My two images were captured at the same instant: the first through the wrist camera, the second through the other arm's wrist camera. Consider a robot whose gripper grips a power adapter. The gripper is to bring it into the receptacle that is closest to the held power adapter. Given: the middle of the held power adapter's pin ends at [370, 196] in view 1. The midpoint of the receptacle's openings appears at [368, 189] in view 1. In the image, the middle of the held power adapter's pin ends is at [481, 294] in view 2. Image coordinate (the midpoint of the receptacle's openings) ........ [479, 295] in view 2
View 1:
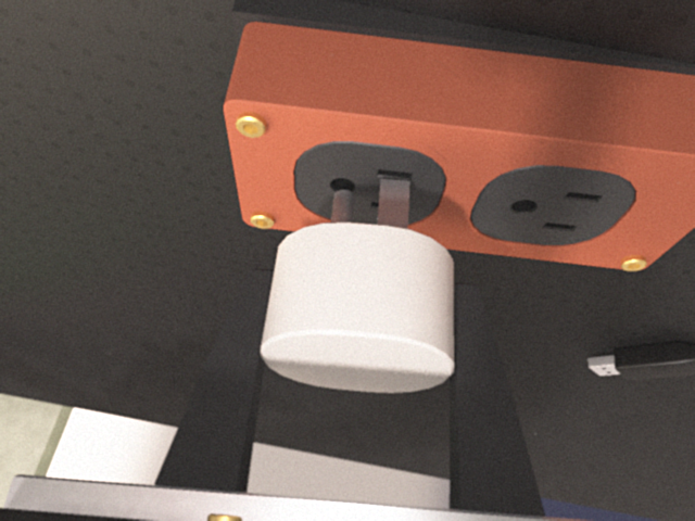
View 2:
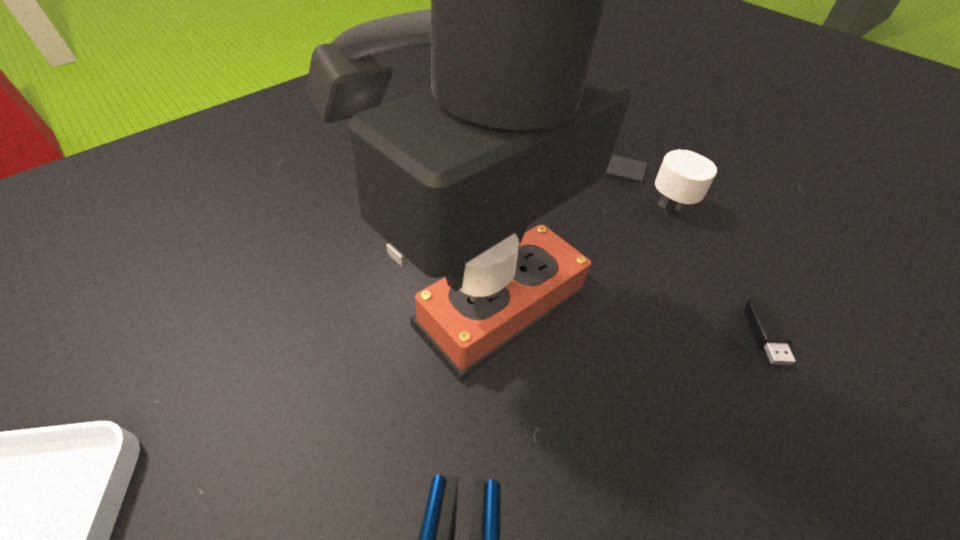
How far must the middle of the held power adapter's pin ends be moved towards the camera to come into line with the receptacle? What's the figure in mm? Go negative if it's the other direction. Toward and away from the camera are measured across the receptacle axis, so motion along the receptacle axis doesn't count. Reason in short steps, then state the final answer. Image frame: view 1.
View 1: leading end at [370, 196], receptacle at [368, 189]
View 2: leading end at [481, 294], receptacle at [479, 295]
Let g be the gap along the axis, d the offset away from view 1's camera, and s the offset to the right in view 1
s ≈ 0.7 mm
In view 1 it looks 1.7 mm out along the axis: 0.82 g + 0.58 d = 1.7
In view 2 it looks 0.9 mm out along the axis: 0.64 g - 0.52 d + 0.57 s = 0.9
Solving: g = 1.5 mm, d = 0.8 mm
So: 0.8

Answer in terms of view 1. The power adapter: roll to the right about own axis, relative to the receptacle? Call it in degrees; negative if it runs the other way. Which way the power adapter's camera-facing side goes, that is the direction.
-4

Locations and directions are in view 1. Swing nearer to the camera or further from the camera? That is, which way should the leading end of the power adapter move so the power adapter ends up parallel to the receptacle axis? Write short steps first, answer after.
If it were straight, the power adapter would be seen about 55° from end-on
It's seen about 53° from end-on
Its tail end leans 55 - 53 = 2° nearer to the camera, so its leading end points further from the camera
So: nearer
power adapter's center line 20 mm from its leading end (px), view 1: [364, 272]
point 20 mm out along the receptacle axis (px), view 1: [361, 266]
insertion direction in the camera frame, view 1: [0.09, -0.88, 0.47]
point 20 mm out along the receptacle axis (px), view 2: [481, 272]
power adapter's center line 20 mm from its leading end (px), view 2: [483, 270]
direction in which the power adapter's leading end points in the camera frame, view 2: [-0.04, 0.70, 0.71]
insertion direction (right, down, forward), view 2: [-0.07, 0.68, 0.73]
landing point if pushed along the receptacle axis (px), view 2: [481, 295]
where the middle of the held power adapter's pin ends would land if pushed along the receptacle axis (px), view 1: [370, 191]
